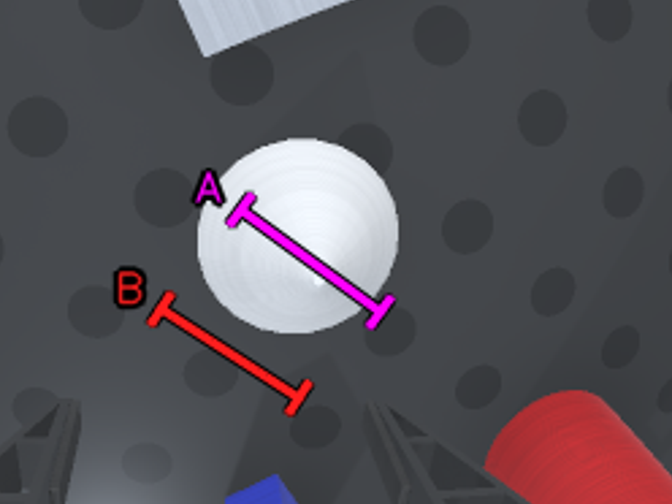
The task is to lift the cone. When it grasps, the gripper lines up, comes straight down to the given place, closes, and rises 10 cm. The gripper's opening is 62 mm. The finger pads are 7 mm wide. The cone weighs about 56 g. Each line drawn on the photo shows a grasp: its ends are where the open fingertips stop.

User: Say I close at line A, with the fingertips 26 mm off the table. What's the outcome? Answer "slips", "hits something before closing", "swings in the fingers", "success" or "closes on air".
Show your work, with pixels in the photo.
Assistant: Open fingertips: [240, 209] and [380, 311]
Way in: clear.
The fingers overlap it by 13 mm from their tips.
They meet a corner or a slope.
That's too steep for friction to hold.
Answer: slips
